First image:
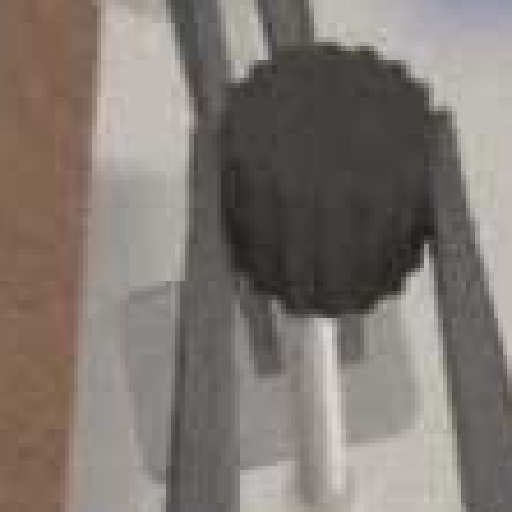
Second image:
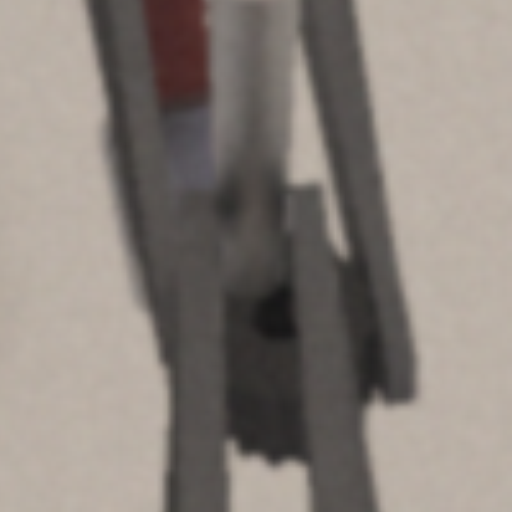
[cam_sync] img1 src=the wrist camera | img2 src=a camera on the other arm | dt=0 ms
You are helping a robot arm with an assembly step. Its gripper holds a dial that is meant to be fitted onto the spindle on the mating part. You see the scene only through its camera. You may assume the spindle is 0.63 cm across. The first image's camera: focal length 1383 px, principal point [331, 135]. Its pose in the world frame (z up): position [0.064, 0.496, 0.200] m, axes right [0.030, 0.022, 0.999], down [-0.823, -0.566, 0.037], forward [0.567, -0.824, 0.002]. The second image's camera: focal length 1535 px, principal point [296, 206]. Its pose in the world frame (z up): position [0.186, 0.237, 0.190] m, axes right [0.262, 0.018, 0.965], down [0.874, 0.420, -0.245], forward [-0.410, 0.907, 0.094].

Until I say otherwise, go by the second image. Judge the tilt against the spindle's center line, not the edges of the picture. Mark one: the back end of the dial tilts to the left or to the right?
right
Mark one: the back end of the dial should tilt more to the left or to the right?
left
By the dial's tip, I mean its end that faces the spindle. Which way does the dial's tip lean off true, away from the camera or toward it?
Away
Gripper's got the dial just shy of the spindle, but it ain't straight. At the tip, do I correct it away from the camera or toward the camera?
Toward
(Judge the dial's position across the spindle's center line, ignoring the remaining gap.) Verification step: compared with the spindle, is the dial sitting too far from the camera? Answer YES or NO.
NO
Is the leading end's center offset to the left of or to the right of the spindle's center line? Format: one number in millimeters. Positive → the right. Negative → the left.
3.1
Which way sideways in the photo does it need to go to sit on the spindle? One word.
left
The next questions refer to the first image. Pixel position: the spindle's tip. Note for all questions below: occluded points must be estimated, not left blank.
[303, 291]
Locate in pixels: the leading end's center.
[327, 237]
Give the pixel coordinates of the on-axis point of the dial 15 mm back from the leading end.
[329, 130]
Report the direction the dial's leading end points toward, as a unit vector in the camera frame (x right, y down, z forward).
[-0.02, 0.68, 0.74]
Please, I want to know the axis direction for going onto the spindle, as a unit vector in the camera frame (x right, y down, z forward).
[0.03, 0.57, 0.82]
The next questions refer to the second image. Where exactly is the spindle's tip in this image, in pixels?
[250, 270]
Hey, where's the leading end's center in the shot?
[280, 312]
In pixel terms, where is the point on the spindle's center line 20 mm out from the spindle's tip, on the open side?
[249, 343]
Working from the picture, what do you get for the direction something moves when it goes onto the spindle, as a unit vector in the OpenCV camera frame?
[0.03, -0.43, -0.90]
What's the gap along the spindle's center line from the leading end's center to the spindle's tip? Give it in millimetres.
6.7 mm
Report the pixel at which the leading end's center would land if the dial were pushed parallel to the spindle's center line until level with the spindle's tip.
[282, 286]
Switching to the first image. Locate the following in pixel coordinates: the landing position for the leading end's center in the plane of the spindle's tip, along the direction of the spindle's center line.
[329, 271]
